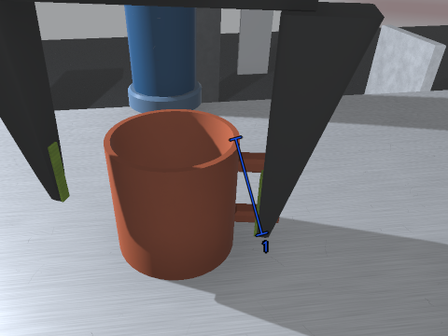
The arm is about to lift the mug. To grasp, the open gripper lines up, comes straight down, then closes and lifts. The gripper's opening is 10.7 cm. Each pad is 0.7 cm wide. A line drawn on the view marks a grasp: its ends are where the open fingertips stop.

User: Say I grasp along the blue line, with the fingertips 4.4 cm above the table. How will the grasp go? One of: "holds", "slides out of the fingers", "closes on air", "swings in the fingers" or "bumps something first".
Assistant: holds
